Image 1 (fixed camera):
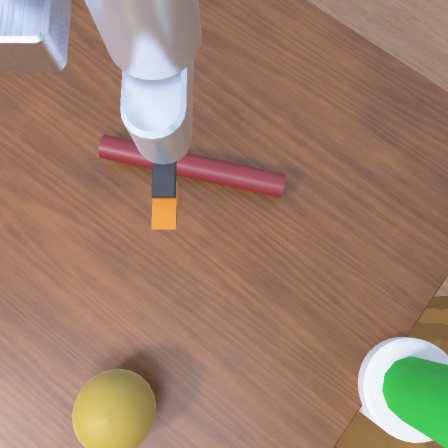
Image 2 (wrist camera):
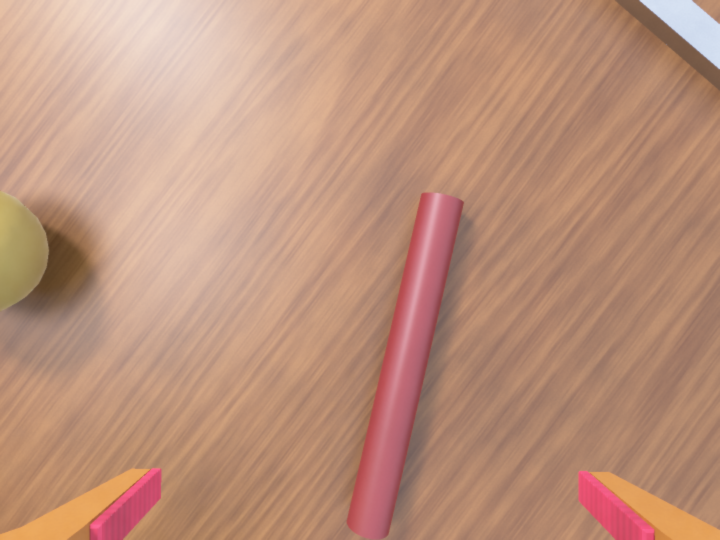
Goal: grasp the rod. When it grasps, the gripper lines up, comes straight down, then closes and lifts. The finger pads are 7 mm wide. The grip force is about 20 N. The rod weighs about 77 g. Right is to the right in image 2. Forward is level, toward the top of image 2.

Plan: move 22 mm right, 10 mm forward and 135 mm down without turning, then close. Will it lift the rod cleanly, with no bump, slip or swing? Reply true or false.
false

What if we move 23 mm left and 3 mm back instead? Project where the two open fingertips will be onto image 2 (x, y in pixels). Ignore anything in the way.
(67, 496) and (481, 499)

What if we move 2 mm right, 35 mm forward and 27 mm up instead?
(109, 356) and (658, 358)

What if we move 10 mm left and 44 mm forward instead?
(119, 299) and (532, 300)

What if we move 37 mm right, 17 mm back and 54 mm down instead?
(331, 461) and (611, 463)

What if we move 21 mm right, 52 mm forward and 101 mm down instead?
(305, 270) and (520, 270)

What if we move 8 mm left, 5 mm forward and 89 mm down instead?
(235, 378) and (463, 380)
